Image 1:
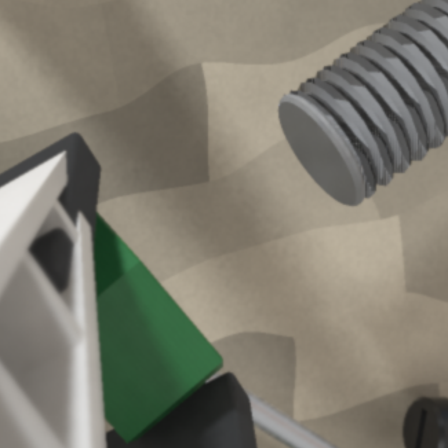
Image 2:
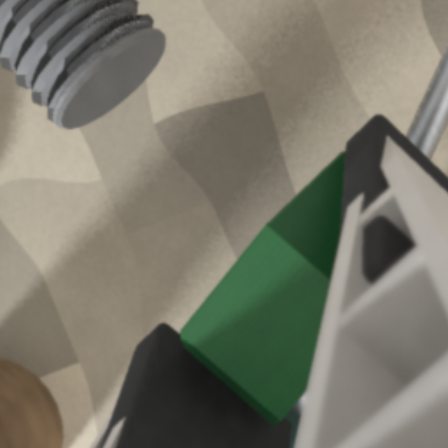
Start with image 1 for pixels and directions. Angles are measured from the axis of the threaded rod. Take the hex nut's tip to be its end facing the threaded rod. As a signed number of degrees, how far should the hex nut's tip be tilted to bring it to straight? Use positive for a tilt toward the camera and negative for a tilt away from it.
-6°

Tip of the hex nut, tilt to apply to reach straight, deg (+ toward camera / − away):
-6°

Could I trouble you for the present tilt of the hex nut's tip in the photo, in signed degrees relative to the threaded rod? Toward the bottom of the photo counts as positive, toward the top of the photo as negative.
-5°

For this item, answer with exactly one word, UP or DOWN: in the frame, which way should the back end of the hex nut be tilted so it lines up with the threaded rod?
UP

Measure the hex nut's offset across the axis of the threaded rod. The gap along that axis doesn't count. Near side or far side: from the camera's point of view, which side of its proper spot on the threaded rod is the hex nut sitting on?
Near side

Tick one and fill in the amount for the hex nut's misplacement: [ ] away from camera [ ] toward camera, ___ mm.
Toward camera, 0.7 mm
